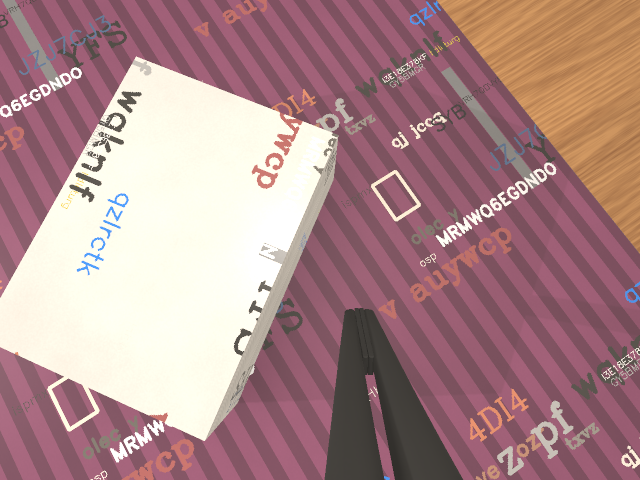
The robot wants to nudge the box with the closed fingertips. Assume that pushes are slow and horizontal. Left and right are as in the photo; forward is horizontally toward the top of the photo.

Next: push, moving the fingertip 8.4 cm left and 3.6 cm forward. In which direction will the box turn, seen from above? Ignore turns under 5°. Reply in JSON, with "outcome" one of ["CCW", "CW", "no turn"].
{"outcome": "no turn"}

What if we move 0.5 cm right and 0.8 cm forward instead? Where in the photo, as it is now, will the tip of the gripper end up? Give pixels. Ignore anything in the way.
[370, 297]

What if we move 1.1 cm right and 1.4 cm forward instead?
[382, 283]

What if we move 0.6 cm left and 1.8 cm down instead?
[342, 314]

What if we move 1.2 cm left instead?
[329, 315]

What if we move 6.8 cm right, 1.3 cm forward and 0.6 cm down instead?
[505, 285]

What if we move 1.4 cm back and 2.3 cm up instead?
[365, 356]
